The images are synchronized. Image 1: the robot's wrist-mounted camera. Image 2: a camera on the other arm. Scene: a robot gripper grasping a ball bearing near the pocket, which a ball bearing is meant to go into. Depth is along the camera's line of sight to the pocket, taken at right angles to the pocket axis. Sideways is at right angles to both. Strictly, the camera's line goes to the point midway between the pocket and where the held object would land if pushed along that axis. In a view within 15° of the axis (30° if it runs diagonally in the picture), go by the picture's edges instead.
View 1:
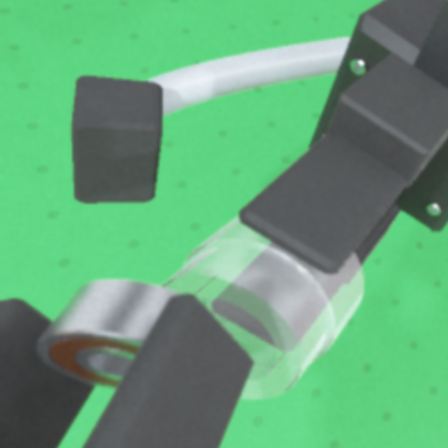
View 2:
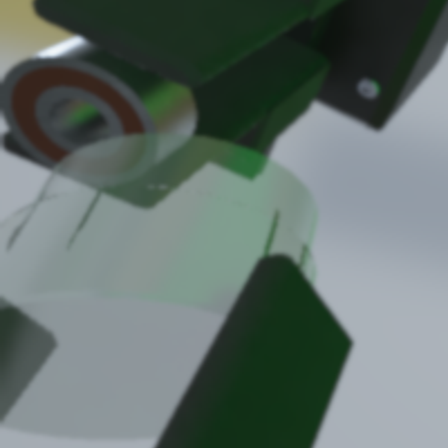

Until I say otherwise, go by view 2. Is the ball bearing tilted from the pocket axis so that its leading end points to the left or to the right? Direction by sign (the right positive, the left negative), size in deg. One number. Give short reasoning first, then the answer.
Leading end at (79, 123)
10 mm back along its center line: (132, 92)
If it were straight, that would be at (109, 77)
The difference has a component of 28.2 px to the right
At about 8.27 px/mm, that's 28.2 / 8.27 = 3.4 mm
Its back end leans asin(3.4 / 10) = 20° that way, so its leading end points to the left
=> -20
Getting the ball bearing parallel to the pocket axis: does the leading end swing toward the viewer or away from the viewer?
Away
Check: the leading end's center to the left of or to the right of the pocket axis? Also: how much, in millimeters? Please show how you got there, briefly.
Leading end at (79, 123), pocket at (192, 211)
Gap along the axis ≈ 11.7 mm
Pushed straight in, it lands at (38, 186)
Its miss has a component of 152.4 px to the left
Scale that way ≈ 9.24 px/mm
Offset = 152.4 / 9.24 = 16.5 mm
=> 16.5 mm left
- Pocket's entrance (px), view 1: (225, 341)
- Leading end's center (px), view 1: (149, 315)
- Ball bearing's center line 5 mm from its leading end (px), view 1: (132, 344)
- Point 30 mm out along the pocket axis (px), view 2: (249, 75)
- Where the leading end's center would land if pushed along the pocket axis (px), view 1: (202, 271)
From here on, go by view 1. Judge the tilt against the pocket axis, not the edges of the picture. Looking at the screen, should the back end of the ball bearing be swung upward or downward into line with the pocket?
upward
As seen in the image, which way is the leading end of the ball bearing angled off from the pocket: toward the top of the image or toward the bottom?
top
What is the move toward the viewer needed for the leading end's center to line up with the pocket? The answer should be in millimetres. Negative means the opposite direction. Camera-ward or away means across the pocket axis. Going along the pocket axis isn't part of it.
-11.3
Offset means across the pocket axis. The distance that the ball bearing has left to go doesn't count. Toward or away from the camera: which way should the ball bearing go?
Away from the camera
